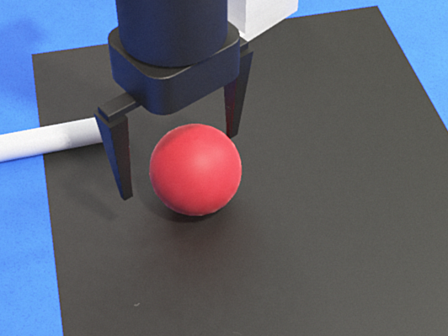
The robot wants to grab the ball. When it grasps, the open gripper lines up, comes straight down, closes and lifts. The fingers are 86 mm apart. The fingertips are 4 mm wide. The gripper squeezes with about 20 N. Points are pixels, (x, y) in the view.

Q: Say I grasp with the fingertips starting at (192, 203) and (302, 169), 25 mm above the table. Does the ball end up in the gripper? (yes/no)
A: no
